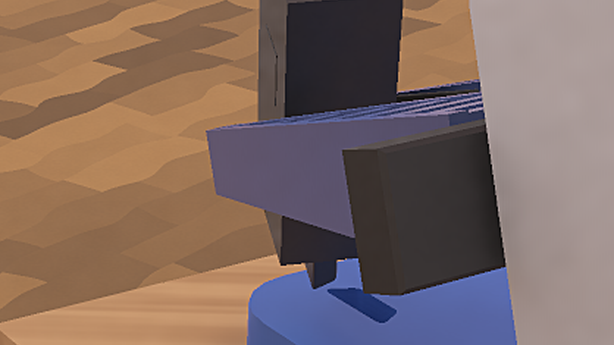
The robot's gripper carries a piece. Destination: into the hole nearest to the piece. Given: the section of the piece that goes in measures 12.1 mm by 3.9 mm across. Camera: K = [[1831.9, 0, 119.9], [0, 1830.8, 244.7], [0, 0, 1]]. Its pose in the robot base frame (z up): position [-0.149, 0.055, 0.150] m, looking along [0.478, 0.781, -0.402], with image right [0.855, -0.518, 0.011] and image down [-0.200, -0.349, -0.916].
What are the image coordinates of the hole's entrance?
(365, 303)
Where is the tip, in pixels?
(317, 263)
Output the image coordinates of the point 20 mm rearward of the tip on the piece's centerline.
(322, 150)
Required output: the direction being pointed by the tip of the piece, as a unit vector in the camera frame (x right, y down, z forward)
[0.03, 0.79, 0.62]
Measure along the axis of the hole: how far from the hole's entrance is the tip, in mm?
6.6 mm
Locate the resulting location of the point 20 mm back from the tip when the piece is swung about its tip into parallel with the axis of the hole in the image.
(325, 134)
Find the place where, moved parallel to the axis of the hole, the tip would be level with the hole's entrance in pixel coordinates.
(315, 304)
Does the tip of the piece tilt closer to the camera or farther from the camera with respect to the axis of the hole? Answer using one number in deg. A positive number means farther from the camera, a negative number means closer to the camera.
14.6
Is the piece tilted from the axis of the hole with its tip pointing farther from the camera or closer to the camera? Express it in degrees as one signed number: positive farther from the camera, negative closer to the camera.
14.6
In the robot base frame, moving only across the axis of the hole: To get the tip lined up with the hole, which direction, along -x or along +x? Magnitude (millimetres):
6.6 mm +x
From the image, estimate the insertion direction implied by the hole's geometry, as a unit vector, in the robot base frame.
[0.00, 0.00, -1.00]
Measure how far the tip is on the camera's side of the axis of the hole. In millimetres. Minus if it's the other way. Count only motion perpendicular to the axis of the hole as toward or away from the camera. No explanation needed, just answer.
1.5
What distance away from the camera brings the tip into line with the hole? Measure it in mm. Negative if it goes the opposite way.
1.5
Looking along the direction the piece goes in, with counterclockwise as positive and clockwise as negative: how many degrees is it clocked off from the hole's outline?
-24.8°
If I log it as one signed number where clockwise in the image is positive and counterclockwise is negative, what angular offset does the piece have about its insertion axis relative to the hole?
24.8°
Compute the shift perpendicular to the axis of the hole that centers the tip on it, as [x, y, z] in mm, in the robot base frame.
[6.6, -3.4, 0.0]
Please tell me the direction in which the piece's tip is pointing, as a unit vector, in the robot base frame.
[0.17, 0.19, -0.97]
